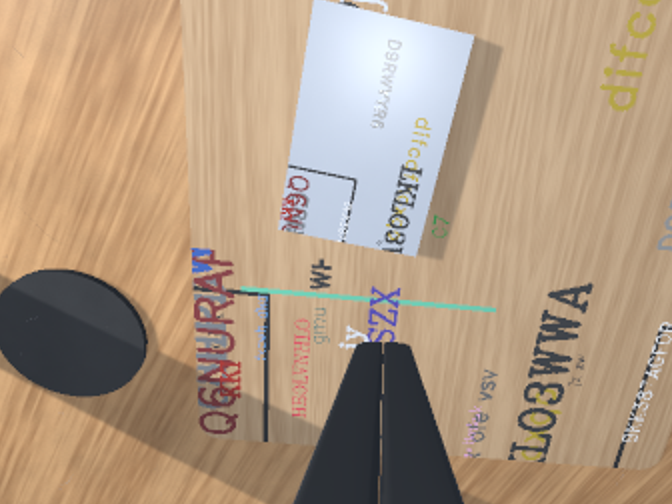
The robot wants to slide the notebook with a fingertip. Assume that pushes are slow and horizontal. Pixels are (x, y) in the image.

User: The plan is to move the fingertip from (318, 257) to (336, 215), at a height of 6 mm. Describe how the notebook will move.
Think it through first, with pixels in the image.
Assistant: In the image, it goes mostly up.
The center of mass is at (370, 136).
The push's line passes through the center of mass.
Pushing up, through the center of mass, slides it with almost no turn.
Answer: It slides along with almost no turn.
